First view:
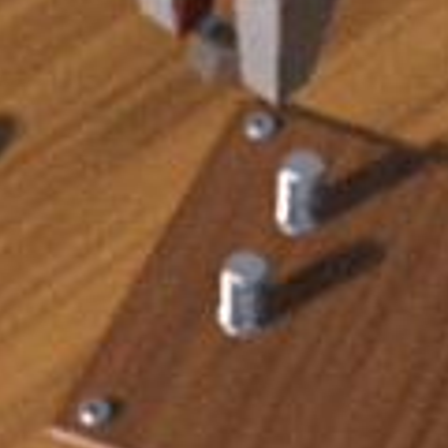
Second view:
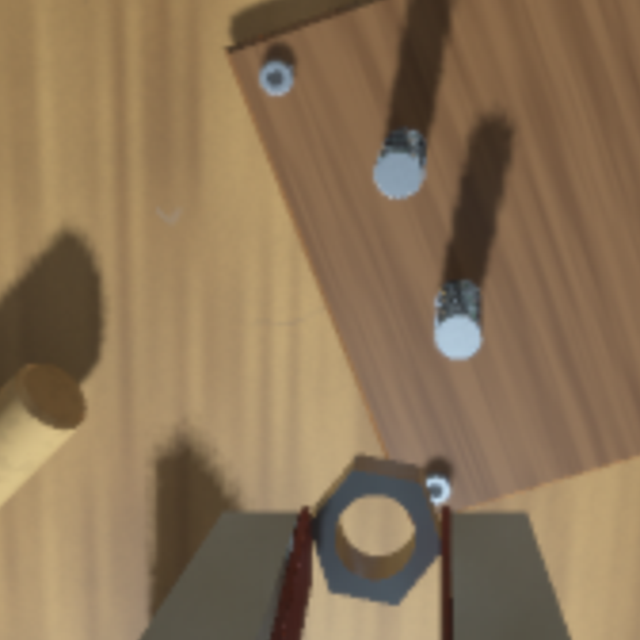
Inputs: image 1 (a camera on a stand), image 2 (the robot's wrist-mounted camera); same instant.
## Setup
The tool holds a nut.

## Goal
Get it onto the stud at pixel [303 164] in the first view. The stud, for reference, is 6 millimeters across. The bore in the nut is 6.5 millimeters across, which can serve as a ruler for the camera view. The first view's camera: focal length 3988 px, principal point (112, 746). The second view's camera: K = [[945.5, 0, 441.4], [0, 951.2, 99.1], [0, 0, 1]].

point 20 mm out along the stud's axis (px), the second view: (384, 232)
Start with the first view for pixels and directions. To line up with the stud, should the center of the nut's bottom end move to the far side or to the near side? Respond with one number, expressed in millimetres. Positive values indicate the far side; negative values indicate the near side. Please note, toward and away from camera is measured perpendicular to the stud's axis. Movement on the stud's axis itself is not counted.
16.1
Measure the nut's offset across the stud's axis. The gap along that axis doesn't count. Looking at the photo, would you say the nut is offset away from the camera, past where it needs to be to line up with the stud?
No
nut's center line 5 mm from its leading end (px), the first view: (233, 37)
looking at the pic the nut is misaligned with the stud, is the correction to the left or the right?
to the right
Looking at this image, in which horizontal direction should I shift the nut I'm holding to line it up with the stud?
To the right.
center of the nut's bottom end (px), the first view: (223, 68)
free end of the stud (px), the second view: (398, 175)
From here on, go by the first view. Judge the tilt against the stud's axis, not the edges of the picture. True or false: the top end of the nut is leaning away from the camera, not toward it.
True
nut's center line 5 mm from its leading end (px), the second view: (375, 537)
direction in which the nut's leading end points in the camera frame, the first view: [-0.25, 0.70, 0.67]
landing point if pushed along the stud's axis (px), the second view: (404, 336)
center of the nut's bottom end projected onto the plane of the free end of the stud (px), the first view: (211, 241)
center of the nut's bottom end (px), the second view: (378, 516)
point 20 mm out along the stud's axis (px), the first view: (312, 66)
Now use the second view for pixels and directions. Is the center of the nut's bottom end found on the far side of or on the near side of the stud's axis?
far side
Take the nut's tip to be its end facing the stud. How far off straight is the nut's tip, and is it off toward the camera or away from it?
17°, away from the camera
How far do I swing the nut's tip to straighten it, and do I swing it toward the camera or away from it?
17°, toward the camera
